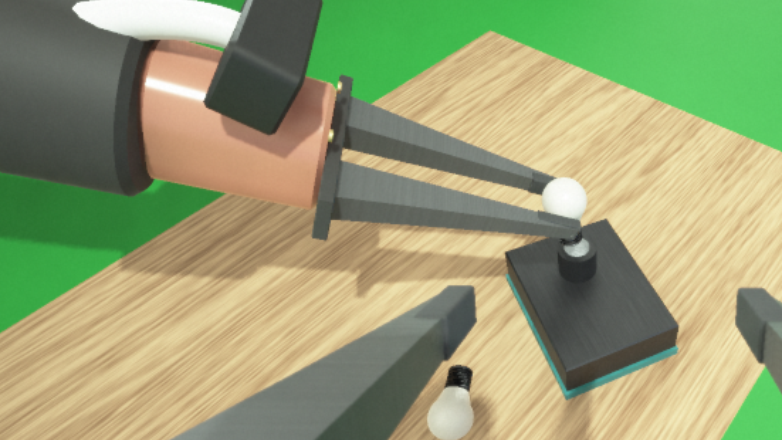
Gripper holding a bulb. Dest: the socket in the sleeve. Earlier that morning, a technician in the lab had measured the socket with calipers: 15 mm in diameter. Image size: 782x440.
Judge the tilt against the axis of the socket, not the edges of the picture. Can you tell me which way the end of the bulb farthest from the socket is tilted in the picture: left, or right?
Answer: Left
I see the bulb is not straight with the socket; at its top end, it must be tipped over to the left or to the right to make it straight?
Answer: It must be tipped to the right.
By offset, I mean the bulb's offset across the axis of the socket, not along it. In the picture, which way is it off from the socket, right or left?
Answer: left
